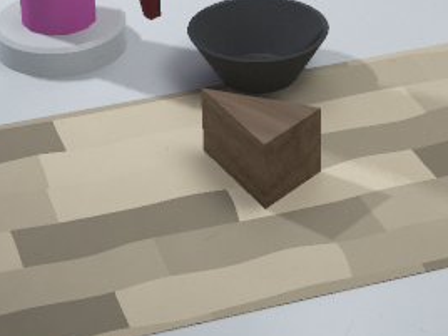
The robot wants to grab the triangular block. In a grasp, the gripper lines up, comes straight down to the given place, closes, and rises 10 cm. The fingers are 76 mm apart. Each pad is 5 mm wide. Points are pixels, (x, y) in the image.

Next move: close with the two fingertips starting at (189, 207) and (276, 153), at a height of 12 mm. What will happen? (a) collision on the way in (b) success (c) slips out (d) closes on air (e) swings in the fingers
a
